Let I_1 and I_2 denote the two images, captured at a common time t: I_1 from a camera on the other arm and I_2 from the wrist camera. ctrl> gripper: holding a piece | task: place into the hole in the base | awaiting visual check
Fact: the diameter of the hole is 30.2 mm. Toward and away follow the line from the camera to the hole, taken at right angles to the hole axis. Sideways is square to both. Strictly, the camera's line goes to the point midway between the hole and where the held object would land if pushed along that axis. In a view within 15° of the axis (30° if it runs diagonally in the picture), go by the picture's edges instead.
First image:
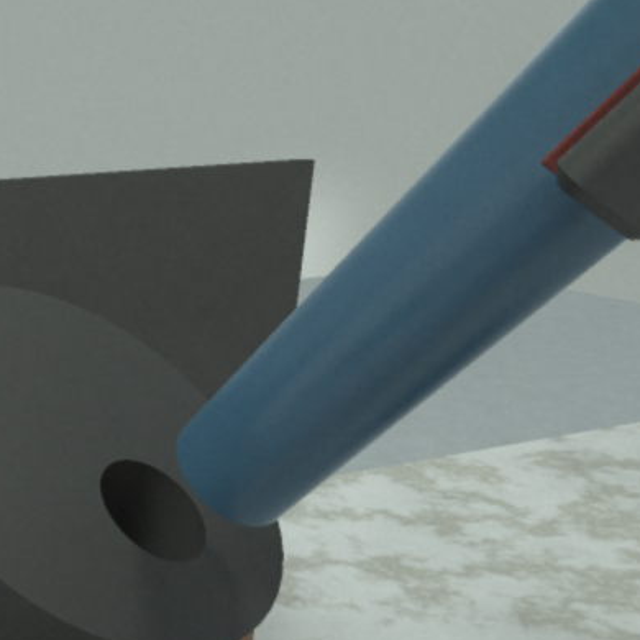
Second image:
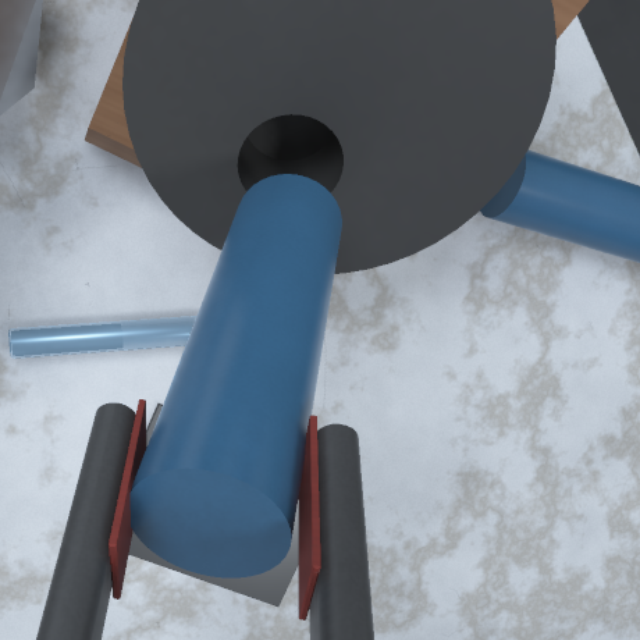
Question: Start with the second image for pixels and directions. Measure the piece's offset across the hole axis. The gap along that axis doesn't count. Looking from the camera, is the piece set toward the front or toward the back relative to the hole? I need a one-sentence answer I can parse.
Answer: It is set toward the back.

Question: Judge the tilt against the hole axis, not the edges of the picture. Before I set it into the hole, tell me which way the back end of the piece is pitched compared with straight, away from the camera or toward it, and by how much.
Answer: Toward the camera by 2.9°

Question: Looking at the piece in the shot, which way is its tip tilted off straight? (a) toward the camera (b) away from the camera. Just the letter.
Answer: b

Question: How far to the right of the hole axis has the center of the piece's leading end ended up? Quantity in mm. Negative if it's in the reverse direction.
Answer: -0.3

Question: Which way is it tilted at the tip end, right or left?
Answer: right

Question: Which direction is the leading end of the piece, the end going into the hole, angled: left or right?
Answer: right
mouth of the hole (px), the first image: (153, 509)
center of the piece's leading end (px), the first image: (232, 471)
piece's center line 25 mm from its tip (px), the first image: (307, 401)
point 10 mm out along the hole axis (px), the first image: (179, 483)
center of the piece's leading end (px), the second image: (288, 223)
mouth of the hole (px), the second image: (290, 165)
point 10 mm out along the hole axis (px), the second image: (289, 182)
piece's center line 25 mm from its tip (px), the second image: (275, 272)
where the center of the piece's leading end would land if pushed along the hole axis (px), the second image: (288, 186)
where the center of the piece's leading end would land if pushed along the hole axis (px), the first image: (177, 523)

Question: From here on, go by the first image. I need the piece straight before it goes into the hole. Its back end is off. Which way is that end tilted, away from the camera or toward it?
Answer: Toward the camera.

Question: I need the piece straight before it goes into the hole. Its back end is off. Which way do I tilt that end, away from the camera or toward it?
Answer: Away from the camera.
